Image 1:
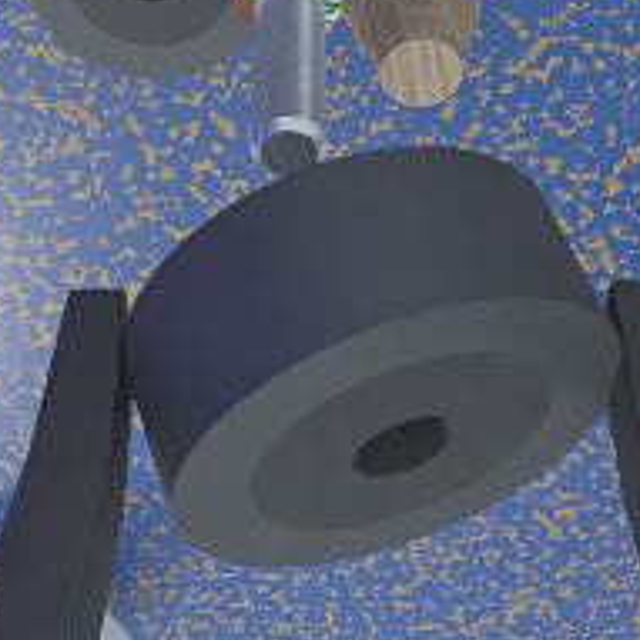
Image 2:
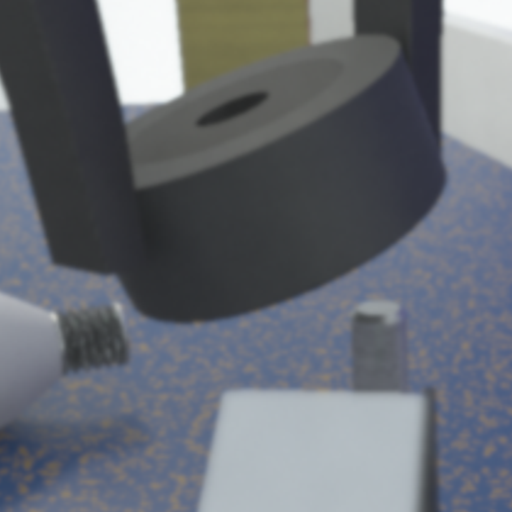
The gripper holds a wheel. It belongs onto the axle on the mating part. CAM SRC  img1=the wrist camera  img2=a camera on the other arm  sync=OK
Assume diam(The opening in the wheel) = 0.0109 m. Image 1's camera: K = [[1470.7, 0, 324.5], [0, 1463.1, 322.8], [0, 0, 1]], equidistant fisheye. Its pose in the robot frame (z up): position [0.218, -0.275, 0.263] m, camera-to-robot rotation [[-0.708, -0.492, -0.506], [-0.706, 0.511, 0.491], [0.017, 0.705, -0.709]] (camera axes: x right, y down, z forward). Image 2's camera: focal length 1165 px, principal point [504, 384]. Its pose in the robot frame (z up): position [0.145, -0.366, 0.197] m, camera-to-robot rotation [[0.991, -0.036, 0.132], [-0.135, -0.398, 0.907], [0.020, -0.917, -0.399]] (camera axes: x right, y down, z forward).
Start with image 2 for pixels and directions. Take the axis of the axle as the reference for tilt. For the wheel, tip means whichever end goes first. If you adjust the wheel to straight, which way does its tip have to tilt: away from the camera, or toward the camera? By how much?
Toward the camera, 5 degrees

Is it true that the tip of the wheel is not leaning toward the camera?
Yes

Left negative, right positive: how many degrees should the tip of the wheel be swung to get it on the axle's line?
-21°

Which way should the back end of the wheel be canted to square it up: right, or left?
It should be canted right.

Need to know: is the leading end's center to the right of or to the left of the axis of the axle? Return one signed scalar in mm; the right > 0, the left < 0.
-12

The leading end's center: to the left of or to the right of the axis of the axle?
Left

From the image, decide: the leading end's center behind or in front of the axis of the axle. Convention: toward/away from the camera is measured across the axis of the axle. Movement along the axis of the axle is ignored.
Behind

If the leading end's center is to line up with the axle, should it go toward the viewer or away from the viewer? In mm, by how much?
5 mm toward
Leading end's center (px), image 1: [340, 296]
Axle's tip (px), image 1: [288, 153]
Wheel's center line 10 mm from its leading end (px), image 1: [371, 371]
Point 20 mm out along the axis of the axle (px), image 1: [288, 280]
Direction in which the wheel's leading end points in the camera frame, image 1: [-0.32, -0.79, 0.52]
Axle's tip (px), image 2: [378, 307]
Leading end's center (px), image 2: [291, 234]
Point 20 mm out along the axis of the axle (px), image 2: [375, 171]
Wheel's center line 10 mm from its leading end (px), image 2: [262, 172]
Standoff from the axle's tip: 10 mm
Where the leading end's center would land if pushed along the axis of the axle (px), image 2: [294, 299]
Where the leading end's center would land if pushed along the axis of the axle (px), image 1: [338, 236]

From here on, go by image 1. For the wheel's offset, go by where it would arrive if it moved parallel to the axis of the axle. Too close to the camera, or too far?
Too far.

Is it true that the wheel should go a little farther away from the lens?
No
